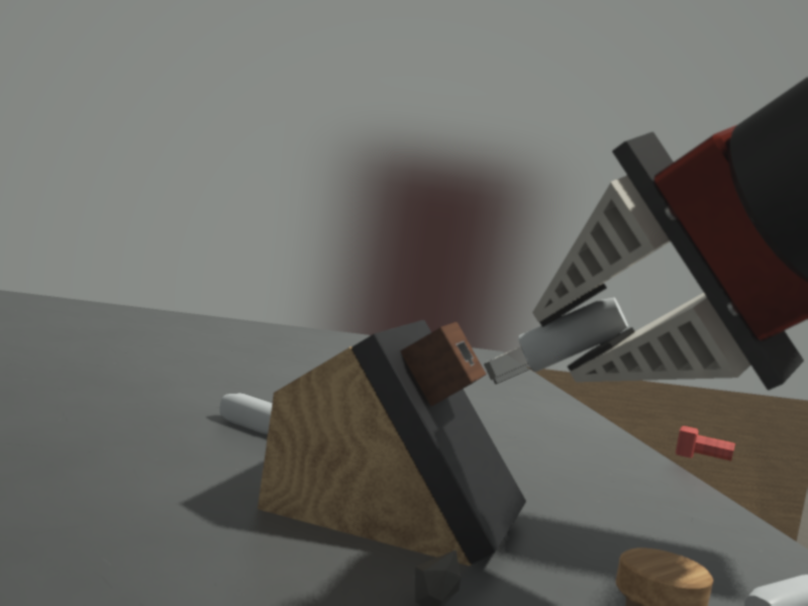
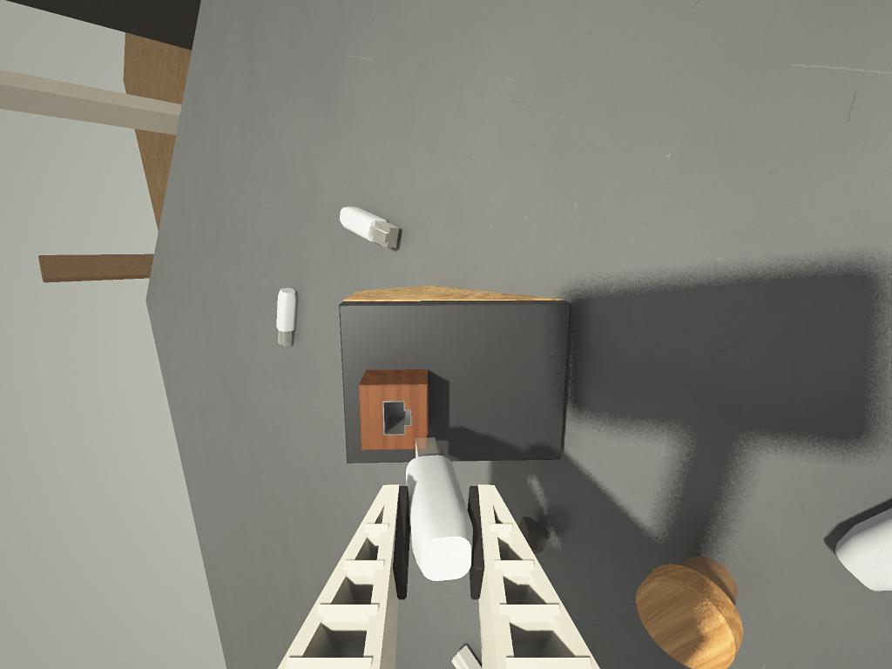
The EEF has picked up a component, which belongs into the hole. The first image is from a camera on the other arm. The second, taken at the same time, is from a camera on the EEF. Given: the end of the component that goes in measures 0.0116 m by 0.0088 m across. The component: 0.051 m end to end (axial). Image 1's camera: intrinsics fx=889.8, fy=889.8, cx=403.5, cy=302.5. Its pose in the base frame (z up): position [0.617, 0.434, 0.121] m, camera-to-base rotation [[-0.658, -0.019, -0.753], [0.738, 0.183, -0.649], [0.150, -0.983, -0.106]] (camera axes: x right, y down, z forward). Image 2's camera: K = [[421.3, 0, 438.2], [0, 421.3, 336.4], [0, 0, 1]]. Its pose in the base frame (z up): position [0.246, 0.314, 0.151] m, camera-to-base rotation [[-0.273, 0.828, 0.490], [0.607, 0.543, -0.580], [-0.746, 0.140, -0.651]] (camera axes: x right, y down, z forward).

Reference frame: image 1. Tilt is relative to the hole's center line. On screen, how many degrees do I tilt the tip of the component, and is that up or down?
5°, down

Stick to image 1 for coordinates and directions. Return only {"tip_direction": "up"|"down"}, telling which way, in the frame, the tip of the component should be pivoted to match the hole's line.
{"tip_direction": "down"}

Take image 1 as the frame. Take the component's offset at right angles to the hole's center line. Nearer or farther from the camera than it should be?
nearer

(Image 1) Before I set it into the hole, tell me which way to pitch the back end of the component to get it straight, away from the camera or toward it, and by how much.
Toward the camera by 2°

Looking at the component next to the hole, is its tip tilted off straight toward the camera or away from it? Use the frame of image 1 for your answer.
Its tip is tilted off toward the camera.

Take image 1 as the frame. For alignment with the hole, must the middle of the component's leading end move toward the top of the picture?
Yes

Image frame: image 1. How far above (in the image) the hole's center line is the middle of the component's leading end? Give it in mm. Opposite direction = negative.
-11
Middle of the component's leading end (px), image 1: (489, 370)
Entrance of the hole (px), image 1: (464, 351)
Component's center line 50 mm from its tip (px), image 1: (617, 313)
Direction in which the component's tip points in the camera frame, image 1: [-0.87, 0.42, 0.27]
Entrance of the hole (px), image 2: (394, 418)
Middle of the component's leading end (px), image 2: (425, 453)
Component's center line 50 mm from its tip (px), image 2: (445, 554)
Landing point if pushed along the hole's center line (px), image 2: (425, 443)
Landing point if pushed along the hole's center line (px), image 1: (473, 379)

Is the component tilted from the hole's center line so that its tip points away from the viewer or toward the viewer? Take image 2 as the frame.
Away

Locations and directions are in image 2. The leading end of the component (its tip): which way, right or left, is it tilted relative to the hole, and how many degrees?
Left, 5°

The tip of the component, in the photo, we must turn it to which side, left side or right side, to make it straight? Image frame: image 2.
right
